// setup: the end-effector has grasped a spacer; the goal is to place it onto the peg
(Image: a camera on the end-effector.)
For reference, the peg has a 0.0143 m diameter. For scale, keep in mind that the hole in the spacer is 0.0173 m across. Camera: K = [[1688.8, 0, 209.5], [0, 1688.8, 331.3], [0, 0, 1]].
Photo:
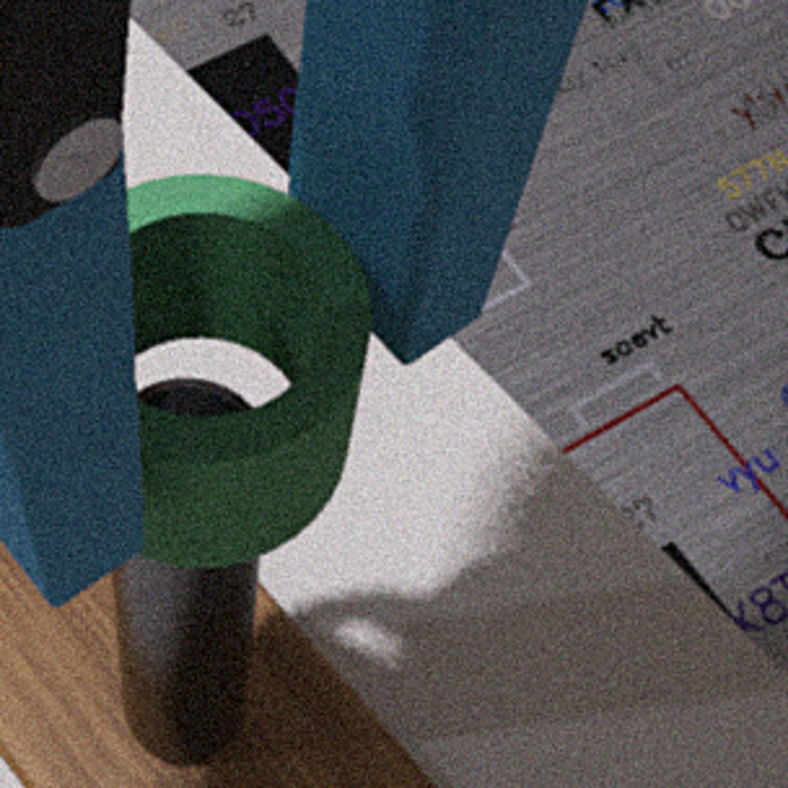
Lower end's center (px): [199, 430]
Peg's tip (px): [186, 440]
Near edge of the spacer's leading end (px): [198, 569]
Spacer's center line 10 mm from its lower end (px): [201, 369]
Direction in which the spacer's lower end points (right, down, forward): [-0.02, 0.51, 0.86]
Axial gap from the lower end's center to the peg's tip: 1.8 mm
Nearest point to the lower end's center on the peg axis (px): [186, 430]
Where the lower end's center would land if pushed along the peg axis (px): [199, 440]
